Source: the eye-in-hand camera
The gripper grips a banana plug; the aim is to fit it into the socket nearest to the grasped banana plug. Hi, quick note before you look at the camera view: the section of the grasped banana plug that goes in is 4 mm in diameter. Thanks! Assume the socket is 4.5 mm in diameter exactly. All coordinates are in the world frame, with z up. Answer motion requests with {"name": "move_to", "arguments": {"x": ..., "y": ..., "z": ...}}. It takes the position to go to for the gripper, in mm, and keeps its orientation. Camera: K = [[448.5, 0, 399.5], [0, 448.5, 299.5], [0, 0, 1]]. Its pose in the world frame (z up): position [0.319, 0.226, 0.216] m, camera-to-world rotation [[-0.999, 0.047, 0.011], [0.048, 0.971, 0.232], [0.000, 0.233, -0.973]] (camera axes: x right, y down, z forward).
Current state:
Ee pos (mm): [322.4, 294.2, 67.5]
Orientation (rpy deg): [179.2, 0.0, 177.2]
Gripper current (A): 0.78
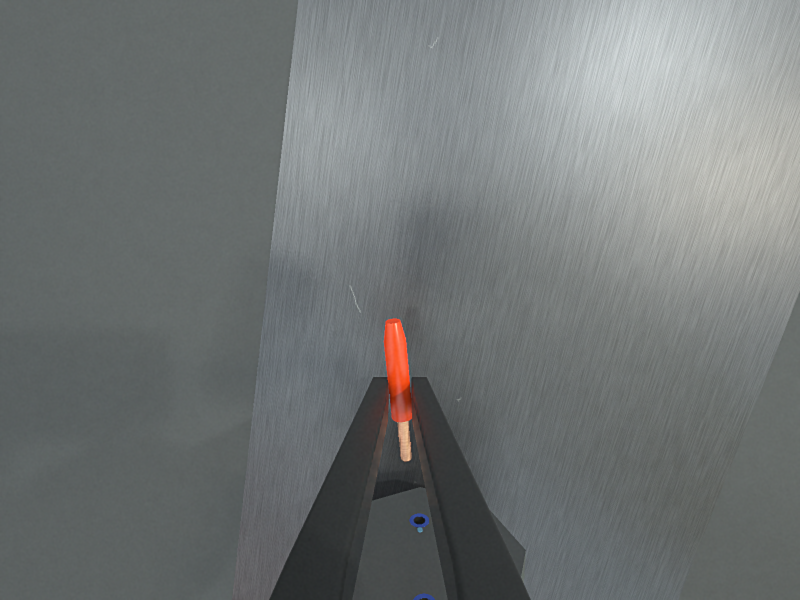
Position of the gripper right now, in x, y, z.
[322.4, 294.2, 67.5]

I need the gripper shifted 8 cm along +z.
{"name": "move_to", "arguments": {"x": 322.4, "y": 294.2, "z": 147.5}}

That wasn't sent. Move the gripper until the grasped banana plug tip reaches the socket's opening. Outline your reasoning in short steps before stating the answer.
Now at [322.4, 294.2, 67.5]
Move by [-3.8, 24.7, 2.4]
x: 322.4 - 3.8 = 318.6
y: 294.2 + 24.7 = 318.9
z: 67.5 + 2.4 = 69.9
So: {"name": "move_to", "arguments": {"x": 318.6, "y": 318.9, "z": 69.9}}
